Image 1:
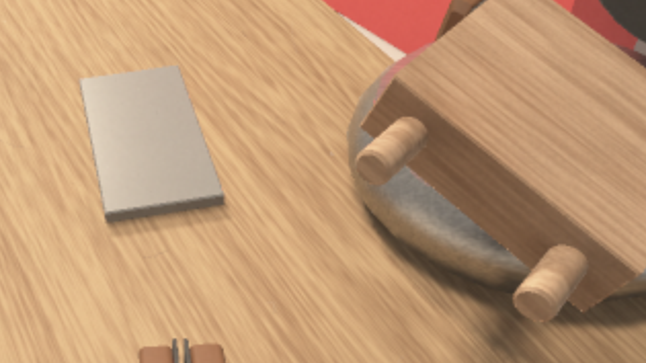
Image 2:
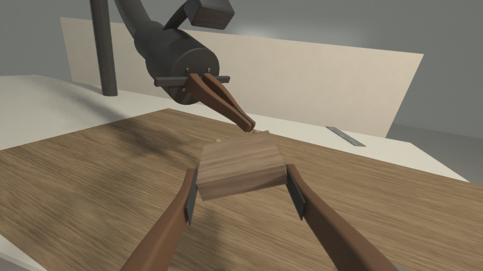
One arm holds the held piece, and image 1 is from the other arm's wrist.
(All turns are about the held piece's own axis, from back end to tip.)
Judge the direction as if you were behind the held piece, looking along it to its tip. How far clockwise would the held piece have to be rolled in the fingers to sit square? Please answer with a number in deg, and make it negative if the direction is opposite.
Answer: 11.6

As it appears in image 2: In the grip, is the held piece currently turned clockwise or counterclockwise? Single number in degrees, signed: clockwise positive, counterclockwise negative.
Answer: -11.6

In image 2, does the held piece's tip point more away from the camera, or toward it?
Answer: Away

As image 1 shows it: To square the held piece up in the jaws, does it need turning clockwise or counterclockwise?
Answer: Counterclockwise

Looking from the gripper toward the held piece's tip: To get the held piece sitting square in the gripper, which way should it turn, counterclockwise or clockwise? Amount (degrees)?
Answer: Clockwise, 11.6°
